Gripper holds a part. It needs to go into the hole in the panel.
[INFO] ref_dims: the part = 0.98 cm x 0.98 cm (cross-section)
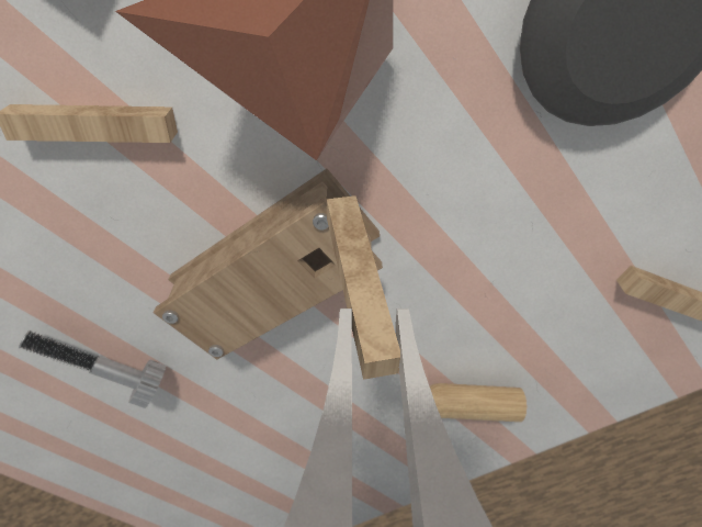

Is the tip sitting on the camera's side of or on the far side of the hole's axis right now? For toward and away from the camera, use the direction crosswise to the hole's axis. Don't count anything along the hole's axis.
Camera's side
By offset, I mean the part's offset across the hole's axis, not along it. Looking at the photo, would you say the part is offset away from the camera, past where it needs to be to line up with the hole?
No
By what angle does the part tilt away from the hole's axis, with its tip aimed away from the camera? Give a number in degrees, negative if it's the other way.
-13
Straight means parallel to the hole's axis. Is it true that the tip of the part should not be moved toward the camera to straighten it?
Yes
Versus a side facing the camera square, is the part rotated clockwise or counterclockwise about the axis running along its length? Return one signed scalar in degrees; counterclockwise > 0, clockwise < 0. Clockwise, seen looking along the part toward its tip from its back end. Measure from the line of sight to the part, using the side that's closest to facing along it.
-11
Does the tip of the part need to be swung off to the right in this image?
Yes.
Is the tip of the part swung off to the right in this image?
No.
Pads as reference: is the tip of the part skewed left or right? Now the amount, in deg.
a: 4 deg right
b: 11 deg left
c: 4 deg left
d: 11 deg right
b
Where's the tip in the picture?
(341, 207)
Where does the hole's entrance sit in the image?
(316, 263)
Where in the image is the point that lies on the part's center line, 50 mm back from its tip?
(374, 336)
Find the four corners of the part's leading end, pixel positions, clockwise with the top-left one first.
(326, 199), (355, 195), (354, 216), (327, 219)
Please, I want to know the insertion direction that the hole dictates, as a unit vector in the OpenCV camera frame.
[0.00, -0.62, 0.79]
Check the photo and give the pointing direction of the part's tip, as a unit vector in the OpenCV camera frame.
[-0.19, -0.78, 0.60]
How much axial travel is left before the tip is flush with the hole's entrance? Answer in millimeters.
11 mm
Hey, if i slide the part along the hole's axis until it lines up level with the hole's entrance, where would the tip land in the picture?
(341, 192)
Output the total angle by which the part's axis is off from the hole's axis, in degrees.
18 deg
